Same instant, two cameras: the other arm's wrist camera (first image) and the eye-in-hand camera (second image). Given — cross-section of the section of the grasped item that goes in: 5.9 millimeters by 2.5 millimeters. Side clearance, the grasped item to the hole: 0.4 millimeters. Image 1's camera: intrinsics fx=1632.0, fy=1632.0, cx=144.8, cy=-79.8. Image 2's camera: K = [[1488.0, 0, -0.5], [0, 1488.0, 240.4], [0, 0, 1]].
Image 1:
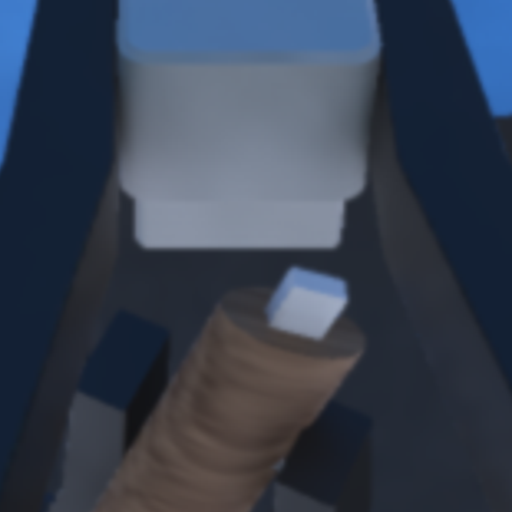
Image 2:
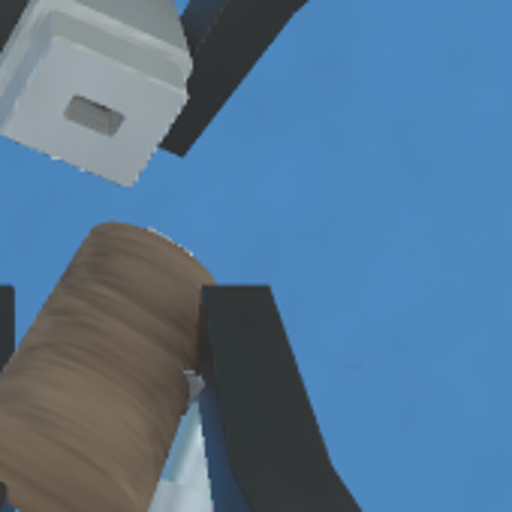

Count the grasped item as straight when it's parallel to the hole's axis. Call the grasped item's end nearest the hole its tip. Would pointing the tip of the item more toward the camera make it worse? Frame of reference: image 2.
No

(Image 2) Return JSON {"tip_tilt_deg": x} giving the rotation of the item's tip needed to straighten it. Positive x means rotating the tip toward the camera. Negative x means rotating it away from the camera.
{"tip_tilt_deg": 14}

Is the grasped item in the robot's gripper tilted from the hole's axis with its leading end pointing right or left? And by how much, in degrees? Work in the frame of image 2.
right, 15°

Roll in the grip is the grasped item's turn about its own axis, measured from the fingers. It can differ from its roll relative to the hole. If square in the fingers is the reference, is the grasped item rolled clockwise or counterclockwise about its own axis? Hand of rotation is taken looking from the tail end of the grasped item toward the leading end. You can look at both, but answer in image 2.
clockwise

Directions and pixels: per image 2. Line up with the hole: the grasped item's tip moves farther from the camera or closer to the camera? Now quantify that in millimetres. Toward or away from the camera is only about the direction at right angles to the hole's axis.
closer, 8.0 mm

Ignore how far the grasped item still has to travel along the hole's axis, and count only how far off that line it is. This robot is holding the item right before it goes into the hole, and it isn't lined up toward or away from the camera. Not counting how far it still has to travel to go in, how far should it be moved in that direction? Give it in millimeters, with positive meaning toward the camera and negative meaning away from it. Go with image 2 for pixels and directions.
+8.0 mm

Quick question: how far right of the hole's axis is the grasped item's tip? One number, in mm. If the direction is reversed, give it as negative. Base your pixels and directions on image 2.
5.1

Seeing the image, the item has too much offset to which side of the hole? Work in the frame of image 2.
The right
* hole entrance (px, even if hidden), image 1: [235, 189]
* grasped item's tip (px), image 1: [319, 283]
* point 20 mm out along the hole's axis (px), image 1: [228, 330]
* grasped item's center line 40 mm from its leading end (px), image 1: [170, 509]
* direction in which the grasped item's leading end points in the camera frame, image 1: [0.35, -0.75, -0.56]
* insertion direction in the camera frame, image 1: [0.00, -0.79, -0.62]
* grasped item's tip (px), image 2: [165, 248]
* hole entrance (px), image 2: [93, 116]
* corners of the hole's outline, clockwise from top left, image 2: [74, 93], [126, 115], [112, 138], [61, 116]
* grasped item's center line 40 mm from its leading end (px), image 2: [76, 431]
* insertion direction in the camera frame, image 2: [-0.03, -0.56, 0.83]
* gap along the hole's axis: 16.8 mm
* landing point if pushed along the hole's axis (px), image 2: [148, 166]
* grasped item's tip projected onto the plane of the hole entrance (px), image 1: [331, 163]
